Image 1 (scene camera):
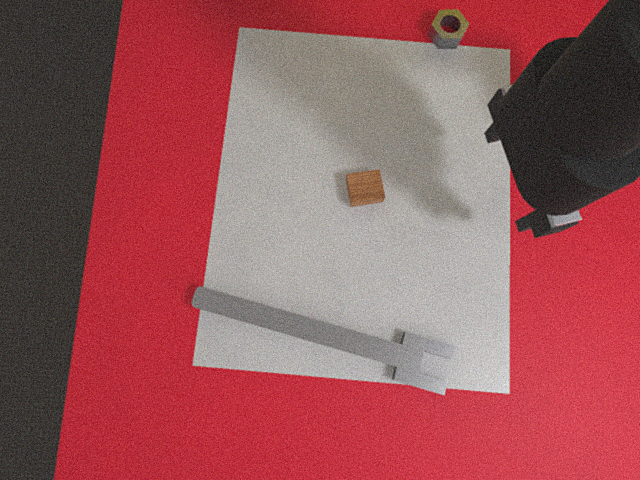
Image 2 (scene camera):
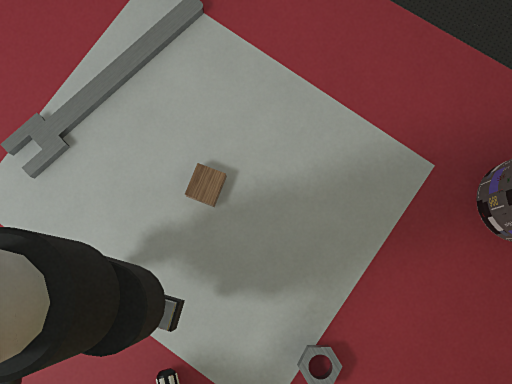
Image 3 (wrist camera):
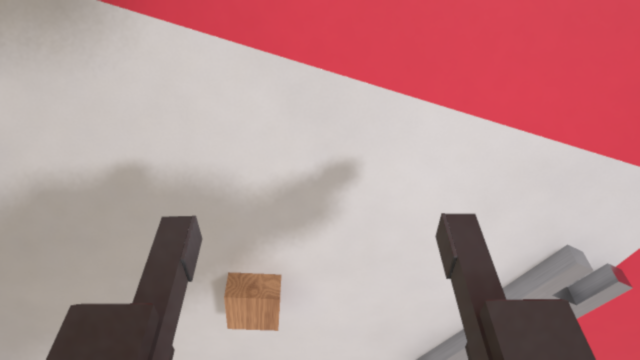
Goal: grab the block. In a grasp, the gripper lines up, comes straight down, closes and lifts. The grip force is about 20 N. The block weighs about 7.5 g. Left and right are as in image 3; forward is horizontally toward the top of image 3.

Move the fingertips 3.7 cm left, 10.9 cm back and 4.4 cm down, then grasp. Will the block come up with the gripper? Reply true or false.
true

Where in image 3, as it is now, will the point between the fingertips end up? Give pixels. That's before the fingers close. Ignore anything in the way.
(249, 301)

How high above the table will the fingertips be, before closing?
0.7 cm

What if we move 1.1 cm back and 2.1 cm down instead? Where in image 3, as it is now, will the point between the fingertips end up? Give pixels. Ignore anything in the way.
(318, 201)

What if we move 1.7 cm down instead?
(318, 186)

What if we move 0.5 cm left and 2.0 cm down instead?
(302, 180)
